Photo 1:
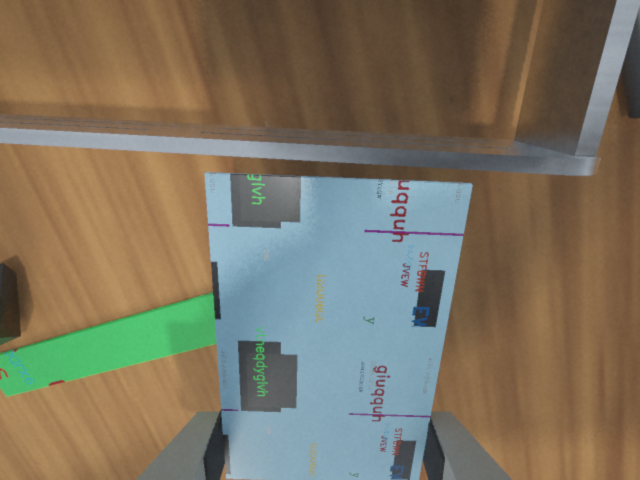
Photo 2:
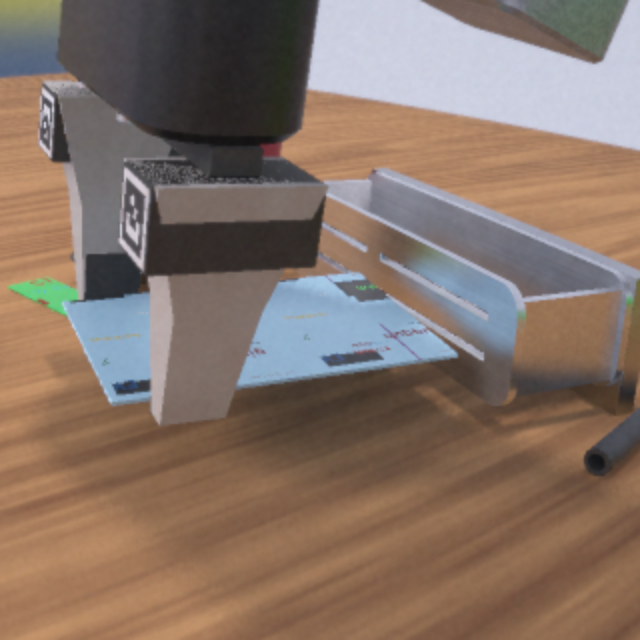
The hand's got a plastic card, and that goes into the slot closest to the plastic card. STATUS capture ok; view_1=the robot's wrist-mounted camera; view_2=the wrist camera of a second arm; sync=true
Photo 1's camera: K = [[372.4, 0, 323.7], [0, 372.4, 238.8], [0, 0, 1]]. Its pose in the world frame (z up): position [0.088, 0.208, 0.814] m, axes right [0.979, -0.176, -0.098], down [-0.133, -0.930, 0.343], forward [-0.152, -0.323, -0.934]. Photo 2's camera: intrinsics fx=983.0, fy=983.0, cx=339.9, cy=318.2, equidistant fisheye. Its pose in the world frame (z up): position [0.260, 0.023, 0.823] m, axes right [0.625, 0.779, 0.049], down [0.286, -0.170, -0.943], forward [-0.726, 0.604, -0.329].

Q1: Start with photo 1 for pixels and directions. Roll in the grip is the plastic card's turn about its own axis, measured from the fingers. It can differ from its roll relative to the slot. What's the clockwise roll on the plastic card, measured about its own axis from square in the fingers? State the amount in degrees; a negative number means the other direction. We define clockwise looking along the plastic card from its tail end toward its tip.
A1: 0

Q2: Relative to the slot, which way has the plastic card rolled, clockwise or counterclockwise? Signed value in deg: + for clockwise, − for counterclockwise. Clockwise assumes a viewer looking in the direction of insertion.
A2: 6

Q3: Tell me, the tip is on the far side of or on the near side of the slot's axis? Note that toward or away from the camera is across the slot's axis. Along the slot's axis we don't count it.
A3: Near side
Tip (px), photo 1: [339, 177]
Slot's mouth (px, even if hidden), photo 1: [350, 147]
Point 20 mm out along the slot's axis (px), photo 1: [344, 239]
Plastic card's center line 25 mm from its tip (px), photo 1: [333, 288]
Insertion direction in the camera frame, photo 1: [0.04, -0.94, -0.35]
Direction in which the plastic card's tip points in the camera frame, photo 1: [0.04, -0.94, -0.35]
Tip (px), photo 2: [405, 311]
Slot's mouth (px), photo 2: [426, 321]
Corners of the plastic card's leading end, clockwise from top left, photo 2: [361, 274], [455, 351], [455, 354], [361, 277]
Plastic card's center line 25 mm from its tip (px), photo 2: [320, 321]
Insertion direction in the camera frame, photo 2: [0.90, -0.10, 0.43]
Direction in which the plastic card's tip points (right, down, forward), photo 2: [0.90, -0.10, 0.43]
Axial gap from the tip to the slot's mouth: 6 mm
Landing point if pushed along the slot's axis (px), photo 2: [423, 309]
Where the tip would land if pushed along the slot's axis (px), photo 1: [340, 148]
